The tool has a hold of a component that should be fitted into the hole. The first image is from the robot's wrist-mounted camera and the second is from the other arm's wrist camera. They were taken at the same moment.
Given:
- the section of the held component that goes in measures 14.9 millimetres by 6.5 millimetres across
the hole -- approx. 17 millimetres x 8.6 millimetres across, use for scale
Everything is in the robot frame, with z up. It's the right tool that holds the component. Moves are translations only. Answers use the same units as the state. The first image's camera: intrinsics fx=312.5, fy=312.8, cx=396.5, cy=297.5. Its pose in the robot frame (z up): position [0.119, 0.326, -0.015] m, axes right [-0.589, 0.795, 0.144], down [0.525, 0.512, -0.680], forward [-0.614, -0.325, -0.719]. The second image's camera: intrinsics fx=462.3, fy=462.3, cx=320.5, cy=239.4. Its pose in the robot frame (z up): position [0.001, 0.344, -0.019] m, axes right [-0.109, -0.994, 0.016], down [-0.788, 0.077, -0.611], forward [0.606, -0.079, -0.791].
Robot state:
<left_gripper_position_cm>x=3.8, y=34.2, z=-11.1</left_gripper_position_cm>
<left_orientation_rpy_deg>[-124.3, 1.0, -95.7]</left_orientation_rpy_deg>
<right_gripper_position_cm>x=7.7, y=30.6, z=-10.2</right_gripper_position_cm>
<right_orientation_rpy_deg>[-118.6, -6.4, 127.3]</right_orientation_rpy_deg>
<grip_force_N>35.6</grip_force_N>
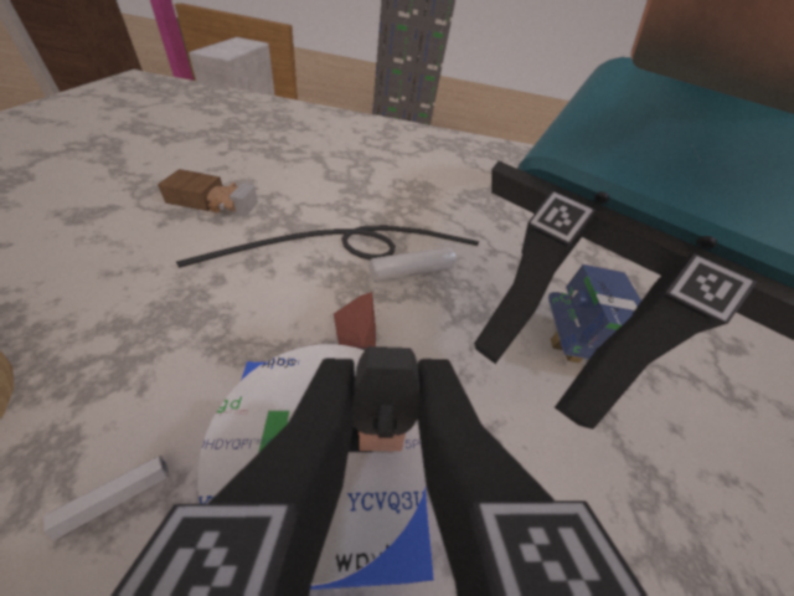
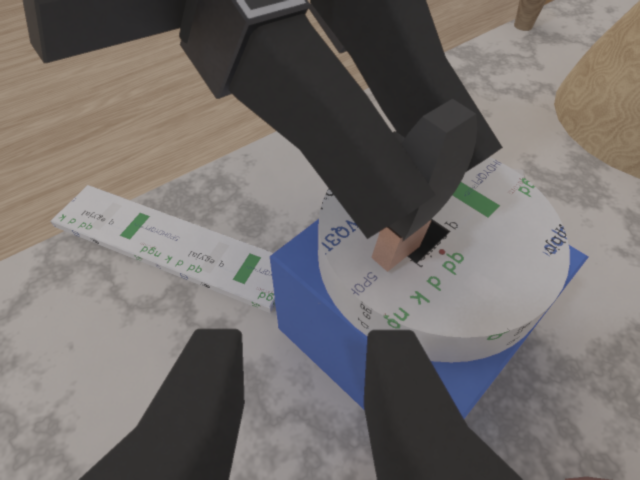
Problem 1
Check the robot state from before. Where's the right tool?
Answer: x=7.7, y=30.6, z=-10.2
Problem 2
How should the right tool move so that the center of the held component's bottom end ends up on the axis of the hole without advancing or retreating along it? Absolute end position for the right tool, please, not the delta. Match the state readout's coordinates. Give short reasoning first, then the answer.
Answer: Now at x=7.7, y=30.6, z=-10.2
Move by x=0.6, y=-1.0, z=0.0
x: 7.7 + 0.6 = 8.3
y: 30.6 - 1.0 = 29.6
z: -10.2 + 0.0 = -10.2
Final answer: x=8.3, y=29.6, z=-10.2
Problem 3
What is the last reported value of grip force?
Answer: 35.6 N
